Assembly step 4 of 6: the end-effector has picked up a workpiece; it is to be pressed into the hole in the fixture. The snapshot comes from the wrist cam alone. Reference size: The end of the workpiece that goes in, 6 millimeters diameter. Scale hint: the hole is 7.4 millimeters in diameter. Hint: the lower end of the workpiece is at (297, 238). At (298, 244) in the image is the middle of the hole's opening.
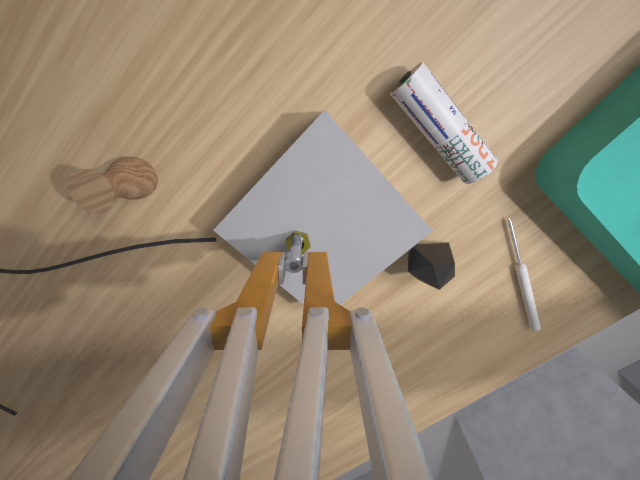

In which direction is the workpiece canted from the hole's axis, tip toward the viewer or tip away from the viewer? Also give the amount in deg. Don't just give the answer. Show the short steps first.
Tip at (297, 238)
20 mm back along its center line: (294, 256)
If it were straight, that would be at (294, 253)
The difference has a component of 3.1 px away from the viewer
At about 1.76 px/mm, that's 3.1 / 1.76 = 1.8 mm
Its back end leans asin(1.8 / 20) = 5° that way, so its tip points toward the viewer
=> 5° toward
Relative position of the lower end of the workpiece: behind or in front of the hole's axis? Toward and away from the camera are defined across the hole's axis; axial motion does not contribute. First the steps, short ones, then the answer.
Tip at (297, 238), hole at (298, 244)
Gap along the axis ≈ 1.4 mm
Pushed straight in, it lands at (297, 237)
Its miss has a component of 6.5 px toward the viewer
Scale that way ≈ 1.58 px/mm
Offset = 6.5 / 1.58 = 4.1 mm
=> In front
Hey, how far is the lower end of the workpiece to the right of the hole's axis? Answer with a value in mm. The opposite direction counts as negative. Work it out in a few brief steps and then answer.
Tip at (297, 238), hole at (298, 244)
Gap along the axis ≈ 1.4 mm
Pushed straight in, it lands at (297, 237)
Its miss has a component of 1.6 px to the left
Scale that way ≈ 1.72 px/mm
Offset = 1.6 / 1.72 = 0.9 mm
=> -0.9
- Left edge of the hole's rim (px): (291, 243)
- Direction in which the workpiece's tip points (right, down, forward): [0.00, -0.47, 0.88]
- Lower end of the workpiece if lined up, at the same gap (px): (297, 245)
